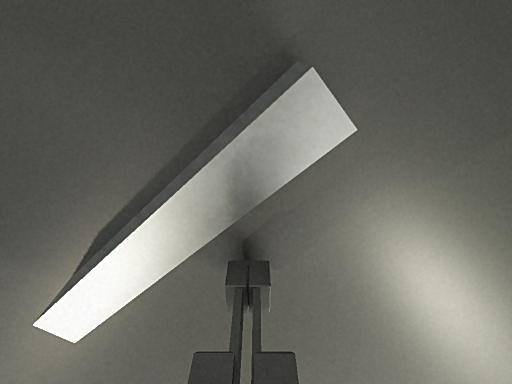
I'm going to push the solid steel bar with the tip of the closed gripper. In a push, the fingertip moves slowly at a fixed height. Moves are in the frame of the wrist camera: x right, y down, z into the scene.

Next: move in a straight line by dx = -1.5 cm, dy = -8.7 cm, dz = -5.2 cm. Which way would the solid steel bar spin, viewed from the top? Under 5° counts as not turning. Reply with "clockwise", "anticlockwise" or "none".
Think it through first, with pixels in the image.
The push goes from [249, 274] to [192, 35].
In the image, it goes mostly up.
The center of mass is at [164, 229]. Projected to the push's height, it's at [169, 218].
The push's line passes right of the center of mass.
Pushing up, right of the center of mass, turns it counterclockwise.
Answer: anticlockwise
